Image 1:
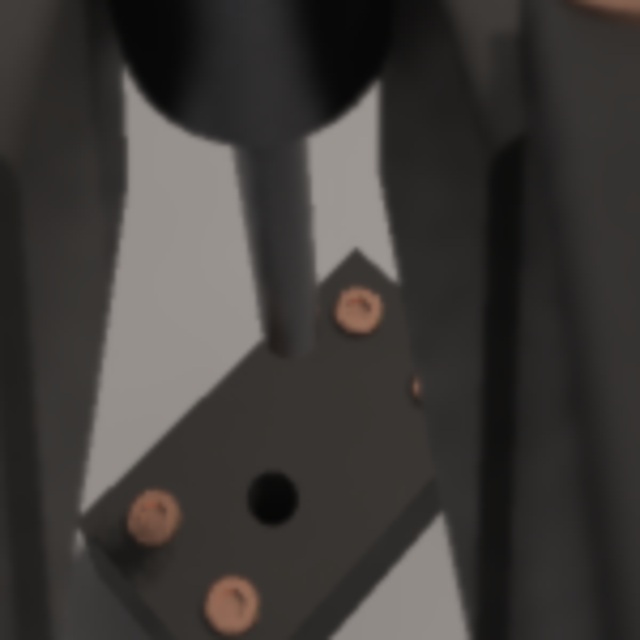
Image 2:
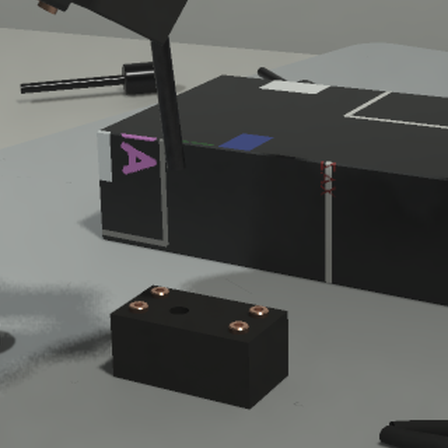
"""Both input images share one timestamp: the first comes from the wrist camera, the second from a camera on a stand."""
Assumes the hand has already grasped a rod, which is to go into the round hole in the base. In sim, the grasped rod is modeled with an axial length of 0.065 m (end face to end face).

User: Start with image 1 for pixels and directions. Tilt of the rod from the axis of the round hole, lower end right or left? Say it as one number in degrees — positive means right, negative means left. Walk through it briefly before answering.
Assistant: Lower end at x=290, y=329
30 mm back along its center line: x=272, y=169
If it were straight, that would be at x=283, y=132
The difference has a component of 12.9 px left
At about 15.96 px/mm, that's 12.9 / 15.96 = 0.8 mm
Its upper end leans asin(0.8 / 30) = 2° that way, so its lower end points right
Final answer: 2
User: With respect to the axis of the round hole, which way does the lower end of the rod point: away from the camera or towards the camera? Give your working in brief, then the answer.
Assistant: If it were straight, the rod would be seen about 23° from end-on
It's seen about 18° from end-on
Its upper end leans 23 - 18 = 5° towards the camera, so its lower end points away from the camera
Final answer: Away
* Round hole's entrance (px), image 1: x=272, y=498
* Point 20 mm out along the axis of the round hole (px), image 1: x=266, y=424
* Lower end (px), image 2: x=176, y=168
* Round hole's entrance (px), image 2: x=178, y=310
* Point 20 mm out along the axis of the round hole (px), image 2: x=176, y=239
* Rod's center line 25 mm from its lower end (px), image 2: x=163, y=71
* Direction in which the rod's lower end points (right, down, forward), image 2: [0.16, 0.94, 0.31]
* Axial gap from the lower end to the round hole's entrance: 39.8 mm
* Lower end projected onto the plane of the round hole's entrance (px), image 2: x=181, y=314
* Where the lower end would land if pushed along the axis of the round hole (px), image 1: x=297, y=496
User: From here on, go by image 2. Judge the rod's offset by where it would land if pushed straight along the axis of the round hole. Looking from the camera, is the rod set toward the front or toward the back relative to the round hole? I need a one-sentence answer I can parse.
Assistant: It is set toward the front.
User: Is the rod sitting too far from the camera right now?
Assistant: No
